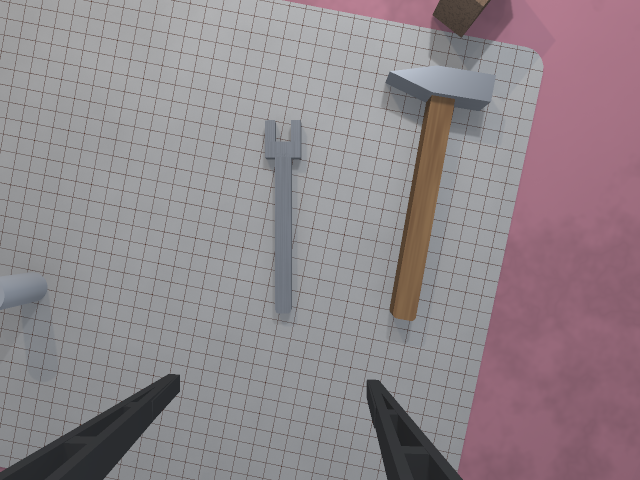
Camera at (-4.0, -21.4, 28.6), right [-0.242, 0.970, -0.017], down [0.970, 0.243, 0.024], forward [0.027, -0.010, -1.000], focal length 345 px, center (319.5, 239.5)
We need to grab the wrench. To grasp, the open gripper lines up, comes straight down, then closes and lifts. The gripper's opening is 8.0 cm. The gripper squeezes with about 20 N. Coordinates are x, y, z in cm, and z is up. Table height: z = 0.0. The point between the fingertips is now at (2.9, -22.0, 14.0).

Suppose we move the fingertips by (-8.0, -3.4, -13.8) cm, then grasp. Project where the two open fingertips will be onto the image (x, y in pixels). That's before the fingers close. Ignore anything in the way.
(233, 205) and (330, 207)

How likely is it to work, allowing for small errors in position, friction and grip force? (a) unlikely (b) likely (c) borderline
b
